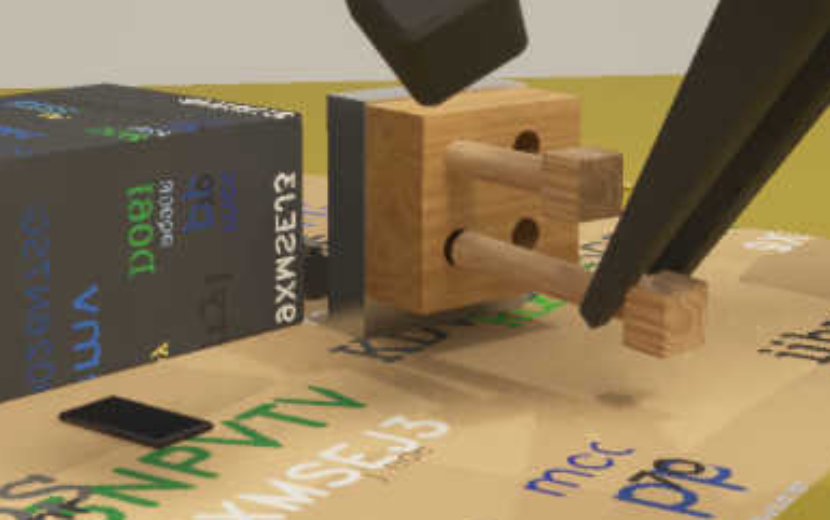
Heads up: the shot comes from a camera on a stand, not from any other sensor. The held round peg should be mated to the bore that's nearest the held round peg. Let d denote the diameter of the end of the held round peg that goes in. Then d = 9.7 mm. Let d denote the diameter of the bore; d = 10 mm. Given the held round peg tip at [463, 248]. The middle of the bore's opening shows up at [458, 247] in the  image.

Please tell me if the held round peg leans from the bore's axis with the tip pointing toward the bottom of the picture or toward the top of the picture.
up

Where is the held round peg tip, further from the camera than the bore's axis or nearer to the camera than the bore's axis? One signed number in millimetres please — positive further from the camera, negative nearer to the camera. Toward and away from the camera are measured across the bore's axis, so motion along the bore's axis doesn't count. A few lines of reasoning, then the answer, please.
Tip at [463, 248], bore at [458, 247]
Gap along the axis ≈ 2.3 mm
Pushed straight in, it lands at [458, 247]
Its miss has a component of 0.1 px nearer to the camera
Scale that way ≈ 2.8 px/mm
Offset = 0.1 / 2.8 = 0.0 mm
Answer: 0.0

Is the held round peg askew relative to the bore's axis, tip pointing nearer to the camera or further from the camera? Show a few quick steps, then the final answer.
If it were straight, the held round peg would be seen about 42° from end-on
It's seen about 48° from end-on
Its tail end leans 48 - 42 = 6° further from the camera, so its tip points nearer to the camera
Answer: nearer
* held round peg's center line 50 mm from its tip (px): [607, 295]
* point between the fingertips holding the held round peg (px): [618, 312]
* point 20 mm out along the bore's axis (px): [508, 261]
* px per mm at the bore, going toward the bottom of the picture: 3.8
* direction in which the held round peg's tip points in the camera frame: [-0.67, -0.19, 0.72]
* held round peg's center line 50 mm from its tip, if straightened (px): [597, 285]
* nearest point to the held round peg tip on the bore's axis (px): [463, 249]
